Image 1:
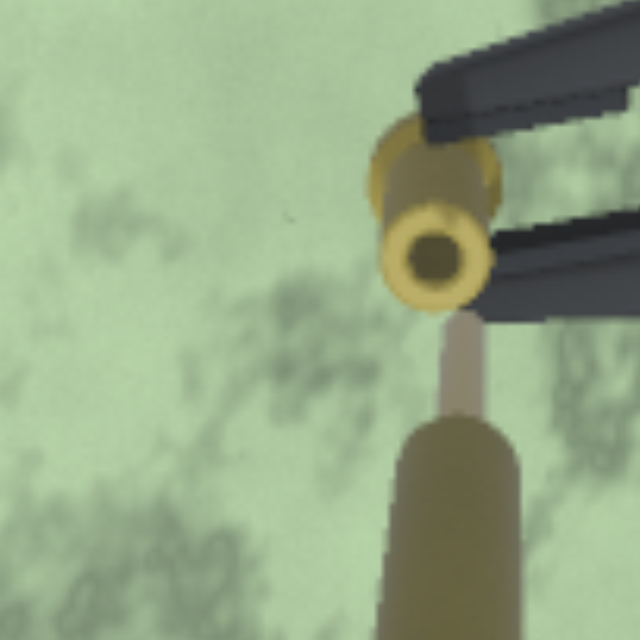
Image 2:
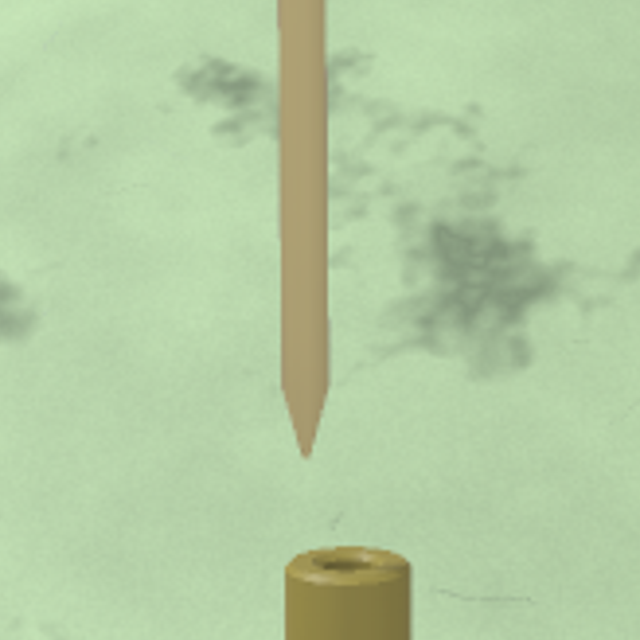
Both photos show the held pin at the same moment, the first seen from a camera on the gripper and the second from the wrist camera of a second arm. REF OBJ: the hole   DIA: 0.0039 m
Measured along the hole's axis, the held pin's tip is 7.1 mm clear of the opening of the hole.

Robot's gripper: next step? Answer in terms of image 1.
Shift the held pin 2.1 mm left and 2.3 mm up in the image. Then guide it straight in.
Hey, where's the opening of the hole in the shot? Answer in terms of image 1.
[435, 259]
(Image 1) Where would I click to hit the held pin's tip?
[465, 314]
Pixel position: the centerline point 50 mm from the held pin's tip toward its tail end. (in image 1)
[452, 573]
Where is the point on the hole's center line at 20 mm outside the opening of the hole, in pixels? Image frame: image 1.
[434, 331]
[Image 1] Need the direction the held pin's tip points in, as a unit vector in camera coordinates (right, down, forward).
[0.05, -0.08, 1.00]
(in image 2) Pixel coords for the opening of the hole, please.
[348, 561]
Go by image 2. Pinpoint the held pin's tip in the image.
[305, 458]
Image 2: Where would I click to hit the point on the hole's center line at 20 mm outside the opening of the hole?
[345, 255]
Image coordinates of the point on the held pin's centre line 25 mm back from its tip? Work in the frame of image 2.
[302, 65]
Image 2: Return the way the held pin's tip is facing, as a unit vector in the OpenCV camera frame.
[0.01, 1.00, 0.05]
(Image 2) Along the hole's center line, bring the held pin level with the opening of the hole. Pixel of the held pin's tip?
[307, 568]
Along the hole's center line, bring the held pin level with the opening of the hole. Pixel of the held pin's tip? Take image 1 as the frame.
[464, 289]
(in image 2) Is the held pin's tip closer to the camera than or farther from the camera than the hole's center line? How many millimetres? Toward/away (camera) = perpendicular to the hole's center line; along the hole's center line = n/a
closer, 1.6 mm
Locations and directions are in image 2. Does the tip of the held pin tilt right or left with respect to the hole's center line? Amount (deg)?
0 degrees
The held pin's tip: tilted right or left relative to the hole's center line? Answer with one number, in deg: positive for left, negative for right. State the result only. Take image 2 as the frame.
0
